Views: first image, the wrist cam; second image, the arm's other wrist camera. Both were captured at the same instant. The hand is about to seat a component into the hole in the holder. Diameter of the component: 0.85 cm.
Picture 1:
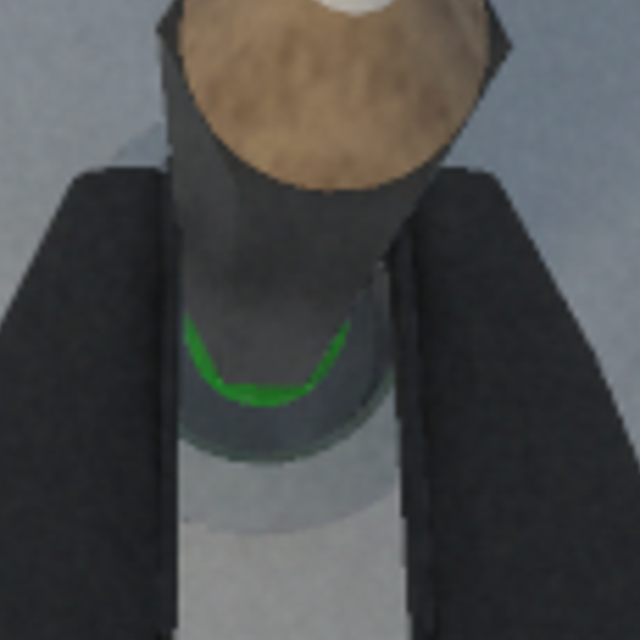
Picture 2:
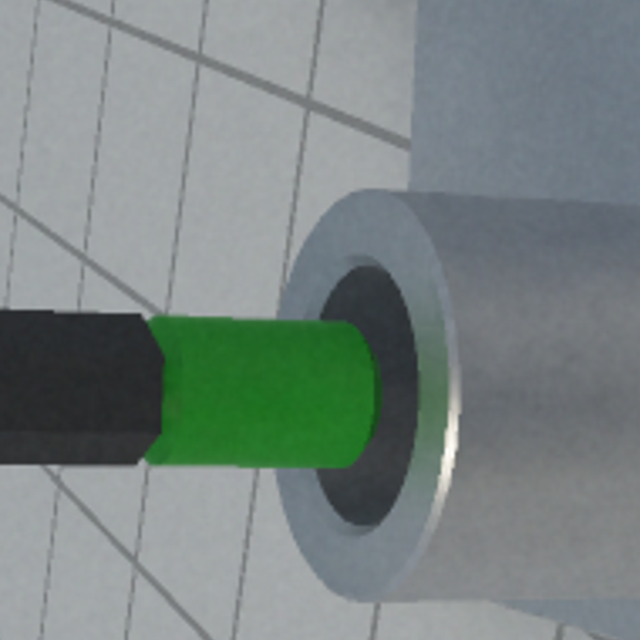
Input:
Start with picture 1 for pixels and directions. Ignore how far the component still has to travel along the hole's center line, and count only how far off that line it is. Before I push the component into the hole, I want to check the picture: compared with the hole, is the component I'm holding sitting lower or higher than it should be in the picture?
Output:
lower

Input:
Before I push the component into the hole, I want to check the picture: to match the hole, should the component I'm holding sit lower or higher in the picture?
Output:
higher
